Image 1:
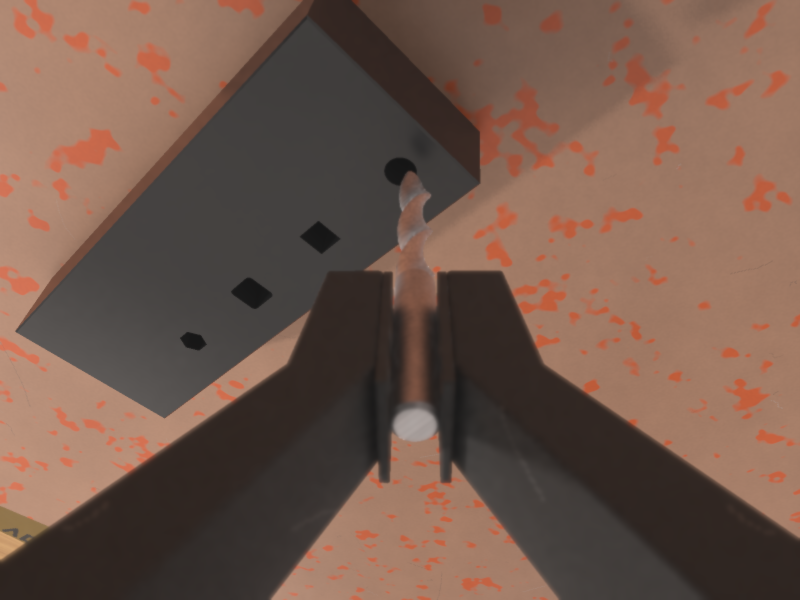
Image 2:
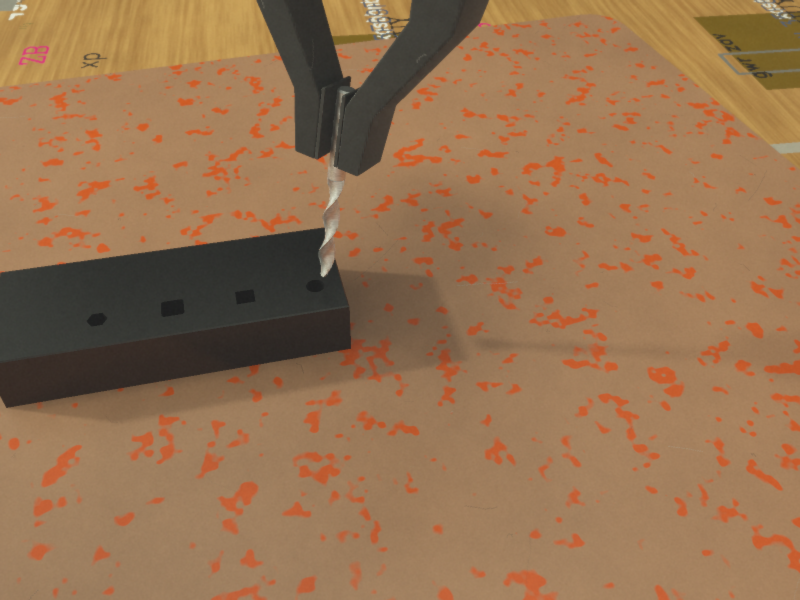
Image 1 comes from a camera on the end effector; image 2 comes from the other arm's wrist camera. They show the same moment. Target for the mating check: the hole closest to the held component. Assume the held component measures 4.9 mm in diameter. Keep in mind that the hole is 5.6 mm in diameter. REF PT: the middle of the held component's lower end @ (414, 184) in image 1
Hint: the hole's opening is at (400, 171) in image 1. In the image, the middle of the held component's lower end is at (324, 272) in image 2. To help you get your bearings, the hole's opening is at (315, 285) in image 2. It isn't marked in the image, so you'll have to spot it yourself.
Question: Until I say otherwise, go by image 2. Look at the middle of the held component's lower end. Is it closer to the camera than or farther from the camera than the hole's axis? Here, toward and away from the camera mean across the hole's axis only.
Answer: Closer
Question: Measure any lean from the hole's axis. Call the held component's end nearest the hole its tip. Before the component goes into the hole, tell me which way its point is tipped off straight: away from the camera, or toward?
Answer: Toward
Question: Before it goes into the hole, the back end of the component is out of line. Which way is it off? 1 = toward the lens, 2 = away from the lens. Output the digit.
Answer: 2
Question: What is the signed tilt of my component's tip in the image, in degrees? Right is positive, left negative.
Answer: -9°
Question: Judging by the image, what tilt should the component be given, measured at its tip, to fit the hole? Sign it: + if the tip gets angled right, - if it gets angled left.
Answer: 9°
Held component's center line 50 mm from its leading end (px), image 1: (415, 378)
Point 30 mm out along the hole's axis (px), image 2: (308, 205)
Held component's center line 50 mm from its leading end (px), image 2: (344, 114)
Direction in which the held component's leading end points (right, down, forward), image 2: [-0.17, 0.79, 0.59]
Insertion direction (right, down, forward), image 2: [-0.03, 0.72, 0.69]
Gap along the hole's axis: 5.8 mm
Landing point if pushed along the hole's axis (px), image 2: (325, 286)
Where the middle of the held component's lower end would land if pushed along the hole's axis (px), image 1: (417, 165)
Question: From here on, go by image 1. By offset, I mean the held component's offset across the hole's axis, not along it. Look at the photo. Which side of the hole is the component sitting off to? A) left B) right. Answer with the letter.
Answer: B
